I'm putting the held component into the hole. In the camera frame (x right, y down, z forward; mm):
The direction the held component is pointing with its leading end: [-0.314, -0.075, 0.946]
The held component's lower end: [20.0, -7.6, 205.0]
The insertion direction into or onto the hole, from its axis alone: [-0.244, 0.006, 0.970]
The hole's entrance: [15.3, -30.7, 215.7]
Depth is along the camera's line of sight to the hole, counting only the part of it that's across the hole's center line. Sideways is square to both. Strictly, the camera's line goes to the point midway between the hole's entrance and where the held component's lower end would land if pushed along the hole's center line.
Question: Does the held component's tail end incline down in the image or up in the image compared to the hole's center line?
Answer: Down

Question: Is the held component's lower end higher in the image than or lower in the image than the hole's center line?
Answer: Lower

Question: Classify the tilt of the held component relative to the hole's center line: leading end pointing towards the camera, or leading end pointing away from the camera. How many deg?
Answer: 3° towards
